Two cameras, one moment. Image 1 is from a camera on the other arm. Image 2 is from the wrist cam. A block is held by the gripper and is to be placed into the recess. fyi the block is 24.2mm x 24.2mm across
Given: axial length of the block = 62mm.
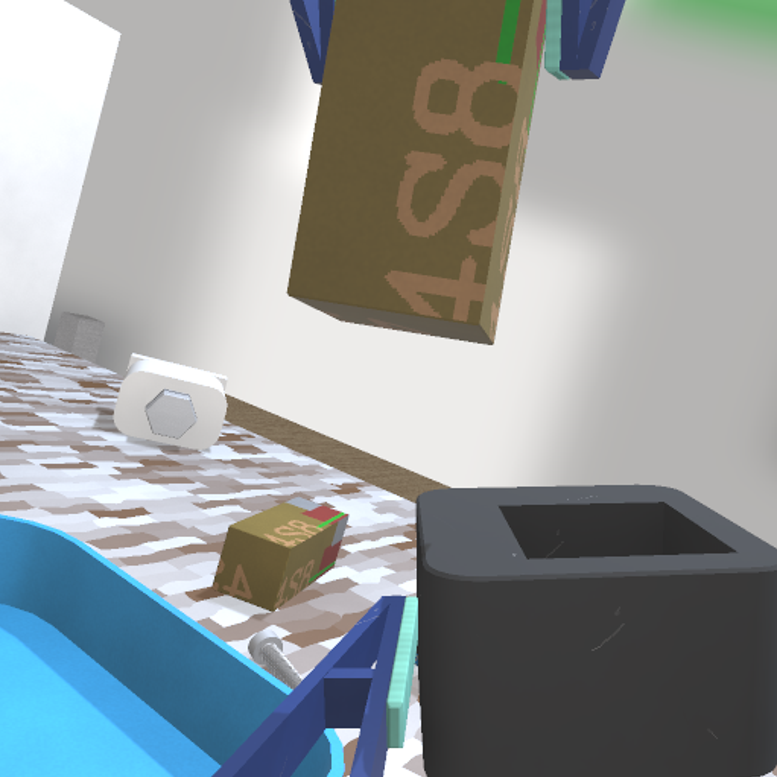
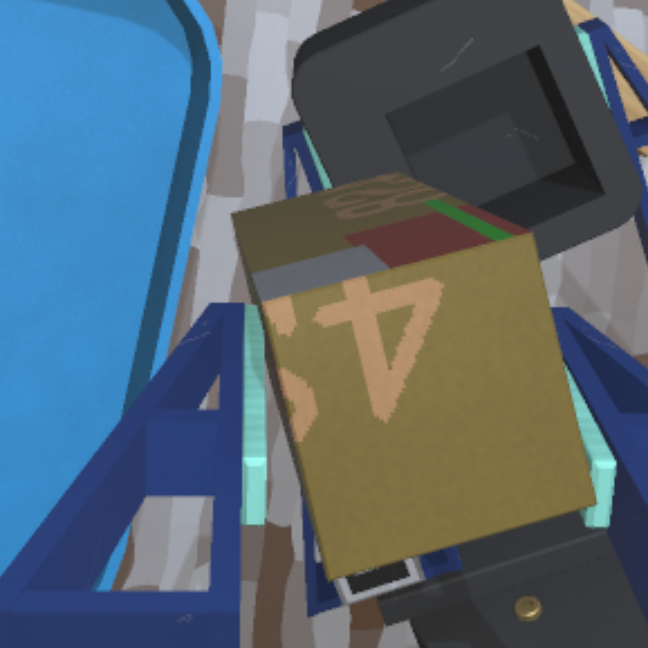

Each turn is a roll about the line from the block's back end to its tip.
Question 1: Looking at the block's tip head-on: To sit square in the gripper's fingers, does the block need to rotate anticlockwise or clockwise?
anticlockwise
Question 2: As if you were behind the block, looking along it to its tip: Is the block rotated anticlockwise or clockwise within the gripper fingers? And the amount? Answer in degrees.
anticlockwise, 15°
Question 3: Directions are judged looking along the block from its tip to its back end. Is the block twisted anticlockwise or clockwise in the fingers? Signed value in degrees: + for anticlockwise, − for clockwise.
-15
